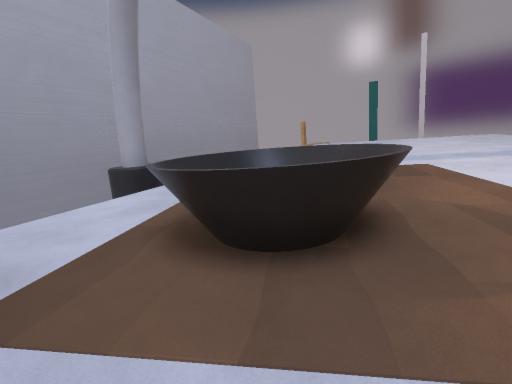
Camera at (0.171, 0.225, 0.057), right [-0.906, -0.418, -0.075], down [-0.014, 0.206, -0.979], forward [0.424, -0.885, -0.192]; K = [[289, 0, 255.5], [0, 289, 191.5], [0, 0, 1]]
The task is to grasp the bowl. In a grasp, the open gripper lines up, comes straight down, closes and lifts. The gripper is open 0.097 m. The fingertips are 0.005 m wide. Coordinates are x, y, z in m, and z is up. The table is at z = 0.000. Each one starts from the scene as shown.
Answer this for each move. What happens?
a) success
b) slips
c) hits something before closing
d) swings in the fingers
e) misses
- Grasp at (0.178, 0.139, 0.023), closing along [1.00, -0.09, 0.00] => c
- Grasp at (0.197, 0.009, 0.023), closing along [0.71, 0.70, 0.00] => d
